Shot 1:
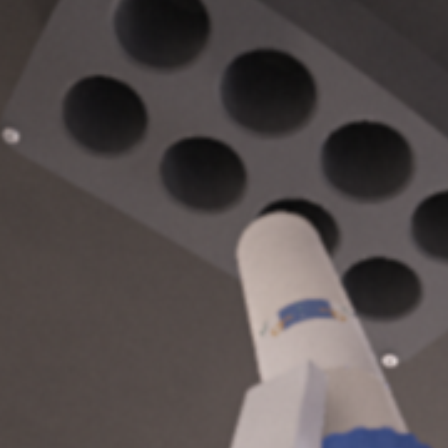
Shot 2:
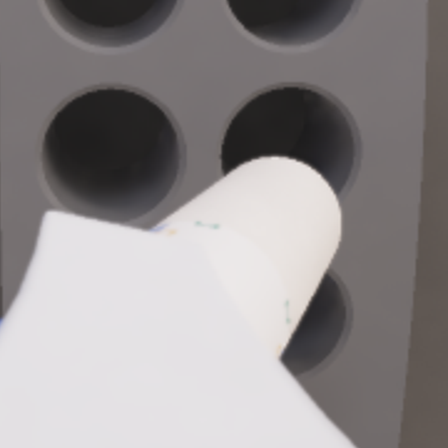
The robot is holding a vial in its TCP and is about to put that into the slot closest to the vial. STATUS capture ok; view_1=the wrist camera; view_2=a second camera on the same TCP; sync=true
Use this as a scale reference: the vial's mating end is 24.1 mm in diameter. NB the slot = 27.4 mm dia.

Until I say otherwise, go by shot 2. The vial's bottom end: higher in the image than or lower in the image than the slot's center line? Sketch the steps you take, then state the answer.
Tip at (275, 222), slot at (289, 156)
Gap along the axis ≈ 20.9 mm
Pushed straight in, it lands at (257, 193)
Its miss has a component of 37.0 px down in the image
Scale that way ≈ 4.88 px/mm
Offset = 37.0 / 4.88 = 7.6 mm
=> Lower
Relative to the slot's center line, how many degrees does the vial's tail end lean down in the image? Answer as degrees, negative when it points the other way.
-3
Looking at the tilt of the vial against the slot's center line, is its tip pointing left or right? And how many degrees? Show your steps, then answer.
Tip at (275, 222)
30 mm back along its center line: (238, 264)
If it were straight, that would be at (309, 276)
The difference has a component of 69.3 px left
At about 6.57 px/mm, that's 69.3 / 6.57 = 10.5 mm
Its tail end leans asin(10.5 / 30) = 20° that way, so its tip points right
=> 20 degrees right
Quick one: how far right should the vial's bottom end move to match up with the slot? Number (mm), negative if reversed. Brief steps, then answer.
Tip at (275, 222), slot at (289, 156)
Gap along the axis ≈ 20.9 mm
Pushed straight in, it lands at (257, 193)
Its miss has a component of 31.4 px left
Scale that way ≈ 4.94 px/mm
Offset = 31.4 / 4.94 = 6.4 mm
=> 6.4
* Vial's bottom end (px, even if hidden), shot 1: (279, 250)
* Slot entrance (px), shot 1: (295, 234)
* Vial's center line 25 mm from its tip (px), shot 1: (291, 288)
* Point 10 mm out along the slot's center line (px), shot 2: (299, 167)
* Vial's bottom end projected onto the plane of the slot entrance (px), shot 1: (287, 209)
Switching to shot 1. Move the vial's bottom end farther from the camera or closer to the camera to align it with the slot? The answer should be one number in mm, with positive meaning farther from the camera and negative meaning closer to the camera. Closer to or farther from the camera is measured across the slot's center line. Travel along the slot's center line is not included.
9.1
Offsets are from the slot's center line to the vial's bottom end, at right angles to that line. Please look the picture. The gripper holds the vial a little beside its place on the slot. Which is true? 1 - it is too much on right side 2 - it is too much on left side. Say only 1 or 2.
2
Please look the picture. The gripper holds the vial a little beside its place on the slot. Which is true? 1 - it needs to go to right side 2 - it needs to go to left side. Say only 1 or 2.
1
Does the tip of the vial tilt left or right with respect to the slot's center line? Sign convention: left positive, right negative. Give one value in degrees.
12
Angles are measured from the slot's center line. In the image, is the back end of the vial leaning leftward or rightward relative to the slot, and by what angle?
Rightward, 12°
